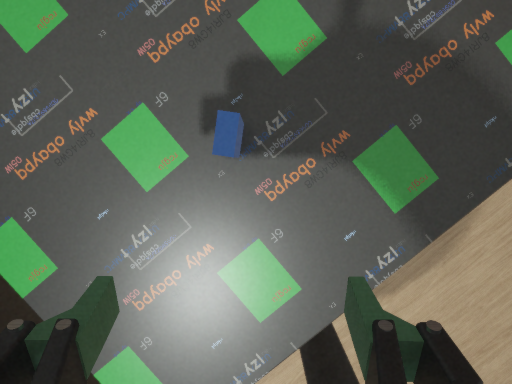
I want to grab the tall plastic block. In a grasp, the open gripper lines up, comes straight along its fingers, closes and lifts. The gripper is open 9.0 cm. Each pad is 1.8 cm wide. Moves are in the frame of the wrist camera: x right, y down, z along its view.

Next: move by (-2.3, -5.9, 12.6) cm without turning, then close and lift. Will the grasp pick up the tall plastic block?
No.
